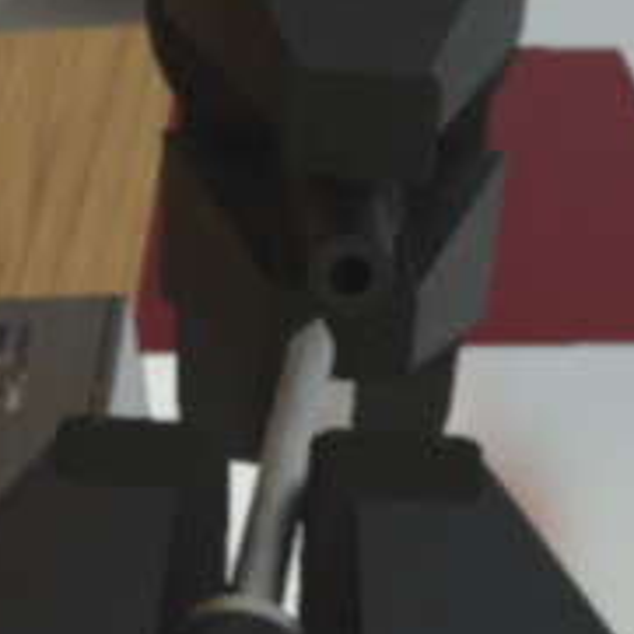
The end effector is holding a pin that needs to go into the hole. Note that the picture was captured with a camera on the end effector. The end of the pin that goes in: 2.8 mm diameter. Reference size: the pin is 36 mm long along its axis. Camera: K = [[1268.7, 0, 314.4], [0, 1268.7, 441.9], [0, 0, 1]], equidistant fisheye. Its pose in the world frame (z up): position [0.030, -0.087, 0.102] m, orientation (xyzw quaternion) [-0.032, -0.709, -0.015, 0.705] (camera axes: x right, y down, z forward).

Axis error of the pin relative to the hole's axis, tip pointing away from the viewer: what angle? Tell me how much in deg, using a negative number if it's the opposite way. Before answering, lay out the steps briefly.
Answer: If it were straight, the pin would be seen about 27° from end-on
It's seen about 26° from end-on
Its tail end leans 27 - 26 = 1° toward the viewer, so its tip points away from the viewer
Final answer: 1

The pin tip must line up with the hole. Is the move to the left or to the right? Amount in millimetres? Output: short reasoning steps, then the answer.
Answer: Tip at (318,321), hole at (351,275)
Gap along the axis ≈ 11.2 mm
Pushed straight in, it lands at (317,255)
Its miss has a component of 33.0 px to the left
Scale that way ≈ 13.04 px/mm
Offset = 33.0 / 13.04 = 2.5 mm
Final answer: 2.5 mm right

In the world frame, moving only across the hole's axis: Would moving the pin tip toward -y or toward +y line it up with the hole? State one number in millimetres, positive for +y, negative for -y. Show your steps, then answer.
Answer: Move to the right ≈ 2.5 mm, along [0.01, -0.01, 1.00]
Move away from the viewer ≈ 1.7 mm, along [-0.47, 0.88, 0.02]
y: 2.5 × -0.01 + 1.7 × 0.88 = 1.5 mm
Final answer: 1.5

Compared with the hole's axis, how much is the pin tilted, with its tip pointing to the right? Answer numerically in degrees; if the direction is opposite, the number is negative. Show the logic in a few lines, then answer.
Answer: Tip at (318,321)
30 mm back along its center line: (258,584)
If it were straight, that would be at (319,599)
The difference has a component of 60.3 px to the left
At about 20.63 px/mm, that's 60.3 / 20.63 = 2.9 mm
Its tail end leans asin(2.9 / 30) = 6° that way, so its tip points to the right
Final answer: 6

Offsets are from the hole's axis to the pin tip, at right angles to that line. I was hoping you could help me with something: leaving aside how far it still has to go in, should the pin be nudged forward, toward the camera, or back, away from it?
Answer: back

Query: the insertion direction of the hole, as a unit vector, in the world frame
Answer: [-0.88, -0.47, 0.01]

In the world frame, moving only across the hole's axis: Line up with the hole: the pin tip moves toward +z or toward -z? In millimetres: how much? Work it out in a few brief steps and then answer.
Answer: Move to the right ≈ 2.5 mm, along [0.01, -0.01, 1.00]
Move away from the viewer ≈ 1.7 mm, along [-0.47, 0.88, 0.02]
z: 2.5 × 1.0 + 1.7 × 0.02 = 2.5 mm
Final answer: 2.5 mm +z

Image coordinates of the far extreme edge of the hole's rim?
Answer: (351,294)

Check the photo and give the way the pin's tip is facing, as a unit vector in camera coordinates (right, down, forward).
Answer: [0.10, -0.50, 0.86]

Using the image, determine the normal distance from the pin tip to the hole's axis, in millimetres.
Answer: 3.1
